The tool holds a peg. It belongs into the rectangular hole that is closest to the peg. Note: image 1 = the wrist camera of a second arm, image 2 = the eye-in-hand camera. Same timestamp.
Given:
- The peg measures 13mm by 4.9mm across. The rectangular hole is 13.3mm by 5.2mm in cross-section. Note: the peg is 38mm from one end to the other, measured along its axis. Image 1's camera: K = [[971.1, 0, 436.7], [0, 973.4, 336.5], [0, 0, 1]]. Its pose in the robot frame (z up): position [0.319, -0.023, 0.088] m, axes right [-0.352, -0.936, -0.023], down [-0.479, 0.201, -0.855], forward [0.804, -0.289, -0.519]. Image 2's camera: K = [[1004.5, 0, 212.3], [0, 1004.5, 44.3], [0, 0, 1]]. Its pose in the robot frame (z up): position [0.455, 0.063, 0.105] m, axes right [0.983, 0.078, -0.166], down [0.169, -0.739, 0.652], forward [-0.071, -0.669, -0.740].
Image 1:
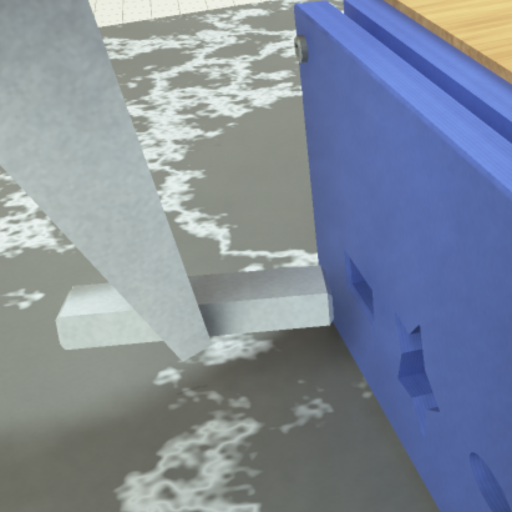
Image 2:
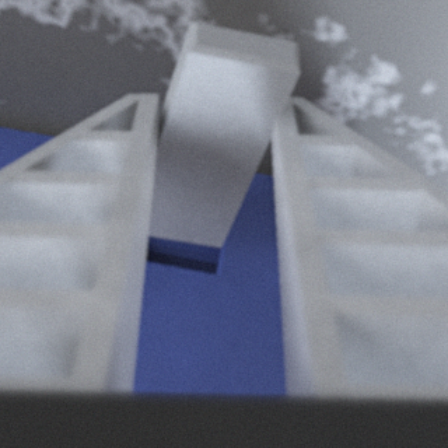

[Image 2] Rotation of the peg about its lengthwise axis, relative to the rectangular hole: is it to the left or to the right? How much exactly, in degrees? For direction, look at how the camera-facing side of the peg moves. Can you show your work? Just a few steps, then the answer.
Across its tip, its midline runs from (134, 221) to (215, 234)
Matched to the rectangular hole, that would run from (135, 216) to (215, 239)
So it's rolled about 9° to the right
Final answer: 9 degrees right
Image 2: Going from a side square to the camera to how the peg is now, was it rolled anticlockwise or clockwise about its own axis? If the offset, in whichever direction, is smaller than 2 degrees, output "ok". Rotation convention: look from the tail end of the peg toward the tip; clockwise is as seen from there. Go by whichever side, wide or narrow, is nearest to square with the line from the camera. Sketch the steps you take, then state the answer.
Across its tip, its midline runs from (134, 221) to (215, 234)
Square to the camera, that would run from (136, 213) to (214, 243)
So it's rolled about 15° anticlockwise
Final answer: Anticlockwise
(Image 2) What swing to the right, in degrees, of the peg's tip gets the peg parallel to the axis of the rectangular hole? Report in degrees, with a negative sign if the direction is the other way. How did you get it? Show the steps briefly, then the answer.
Tip at (175, 228)
30 mm back along its center line: (229, 88)
If it were straight, that would be at (188, 74)
The difference has a component of 41.3 px to the right
At about 8.34 px/mm, that's 41.3 / 8.34 = 5.0 mm
Its tail end leans asin(5.0 / 30) = 10° that way, so its tip points to the left
Final answer: 10
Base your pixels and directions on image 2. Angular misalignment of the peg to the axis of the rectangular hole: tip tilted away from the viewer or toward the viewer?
Away
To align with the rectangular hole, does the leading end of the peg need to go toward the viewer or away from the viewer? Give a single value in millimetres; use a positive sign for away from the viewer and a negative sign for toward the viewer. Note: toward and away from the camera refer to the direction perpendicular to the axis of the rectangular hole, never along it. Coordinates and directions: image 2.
0.0
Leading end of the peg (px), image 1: (329, 293)
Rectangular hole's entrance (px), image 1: (359, 288)
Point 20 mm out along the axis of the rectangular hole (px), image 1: (226, 313)
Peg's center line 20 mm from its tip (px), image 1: (192, 305)
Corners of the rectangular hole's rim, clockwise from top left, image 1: (345, 254), (371, 292), (373, 323), (348, 284)
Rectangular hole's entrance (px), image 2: (173, 248)
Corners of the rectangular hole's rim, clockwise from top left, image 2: (132, 225), (222, 242), (216, 271), (124, 254)
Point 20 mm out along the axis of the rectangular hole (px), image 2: (181, 155)
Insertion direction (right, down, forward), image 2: [-0.08, 0.74, 0.67]
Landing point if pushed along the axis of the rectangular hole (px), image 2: (173, 248)
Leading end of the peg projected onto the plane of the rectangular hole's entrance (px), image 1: (359, 288)
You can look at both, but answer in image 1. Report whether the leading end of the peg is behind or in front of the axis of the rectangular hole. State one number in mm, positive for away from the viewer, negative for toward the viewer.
0.0
